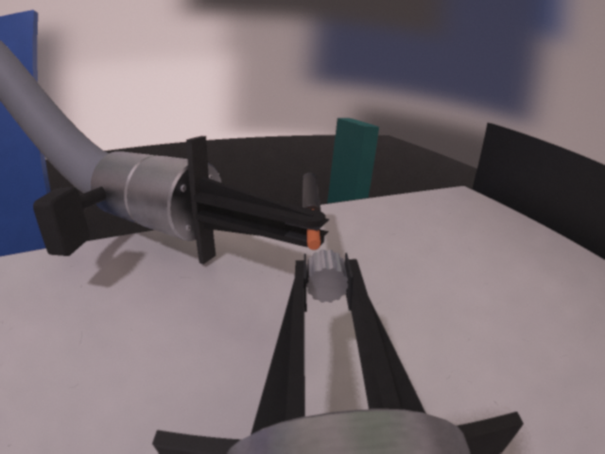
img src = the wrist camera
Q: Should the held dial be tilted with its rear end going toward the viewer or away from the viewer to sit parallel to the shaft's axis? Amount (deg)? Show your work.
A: Leading end at (325, 266)
10 mm back along its center line: (326, 276)
If it were straight, that would be at (326, 276)
The difference has a component of 0.0 px toward the viewer
At about 1.62 px/mm, that's 0.0 / 1.62 = 0.0 mm
Its rear end leans asin(0.0 / 10) = 0° that way
Answer: 0°
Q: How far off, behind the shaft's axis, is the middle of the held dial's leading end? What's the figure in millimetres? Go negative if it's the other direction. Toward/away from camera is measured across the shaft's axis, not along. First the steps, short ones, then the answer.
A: Leading end at (325, 266), shaft at (314, 245)
Gap along the axis ≈ 24.5 mm
Pushed straight on, it lands at (323, 245)
Its miss has a component of 1.6 px away from the viewer
Scale that way ≈ 1.46 px/mm
Offset = 1.6 / 1.46 = 1.1 mm
Answer: 1.1
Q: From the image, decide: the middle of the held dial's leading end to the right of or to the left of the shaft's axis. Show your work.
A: Leading end at (325, 266), shaft at (314, 245)
Gap along the axis ≈ 24.5 mm
Pushed straight on, it lands at (323, 245)
Its miss has a component of 8.9 px to the right
Scale that way ≈ 1.64 px/mm
Offset = 8.9 / 1.64 = 5.4 mm
Answer: right
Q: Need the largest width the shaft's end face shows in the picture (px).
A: 11 px
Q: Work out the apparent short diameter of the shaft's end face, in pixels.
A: 9 px
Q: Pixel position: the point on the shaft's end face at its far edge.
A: (314, 249)
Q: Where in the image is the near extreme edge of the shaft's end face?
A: (313, 240)
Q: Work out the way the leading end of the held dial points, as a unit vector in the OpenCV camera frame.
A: [0.00, -0.40, 0.92]
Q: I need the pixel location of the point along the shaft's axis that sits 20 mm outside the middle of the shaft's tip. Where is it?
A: (315, 261)
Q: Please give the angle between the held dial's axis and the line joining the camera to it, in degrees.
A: 31°
